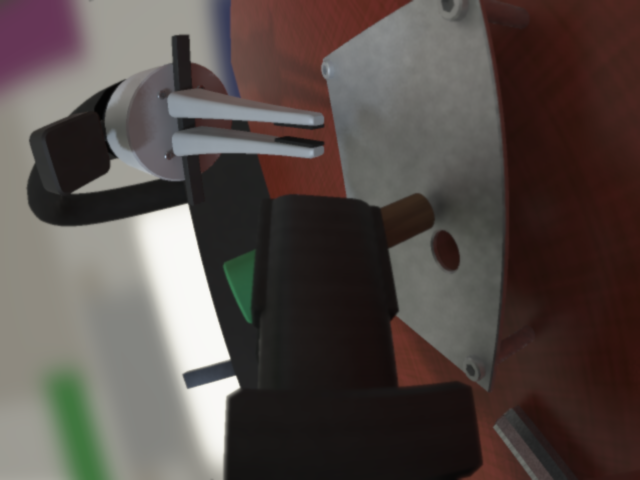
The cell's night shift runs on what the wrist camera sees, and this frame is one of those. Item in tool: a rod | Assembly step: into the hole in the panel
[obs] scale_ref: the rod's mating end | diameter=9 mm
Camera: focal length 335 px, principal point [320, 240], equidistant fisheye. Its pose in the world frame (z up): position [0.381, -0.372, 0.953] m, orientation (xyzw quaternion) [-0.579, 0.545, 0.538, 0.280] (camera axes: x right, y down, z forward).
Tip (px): [422, 211]
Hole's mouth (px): [444, 251]
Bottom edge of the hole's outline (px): [450, 272]
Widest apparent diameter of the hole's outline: 43 px
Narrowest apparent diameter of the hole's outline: 24 px
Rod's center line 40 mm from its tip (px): [260, 283]
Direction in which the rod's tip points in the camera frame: [0.89, -0.39, 0.23]
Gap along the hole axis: 2.7 mm
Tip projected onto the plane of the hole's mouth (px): [431, 208]
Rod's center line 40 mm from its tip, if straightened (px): [252, 259]
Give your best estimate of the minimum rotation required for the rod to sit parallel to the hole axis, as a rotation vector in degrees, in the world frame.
[0, 8, 0]
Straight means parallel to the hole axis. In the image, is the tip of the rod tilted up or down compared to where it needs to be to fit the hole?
up
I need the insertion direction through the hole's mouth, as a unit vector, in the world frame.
[0.00, 0.00, -1.00]
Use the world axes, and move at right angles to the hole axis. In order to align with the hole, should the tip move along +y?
No
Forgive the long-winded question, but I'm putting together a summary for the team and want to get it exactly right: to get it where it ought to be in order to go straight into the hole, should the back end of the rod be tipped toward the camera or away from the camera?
Toward
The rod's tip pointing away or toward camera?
toward
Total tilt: 8°
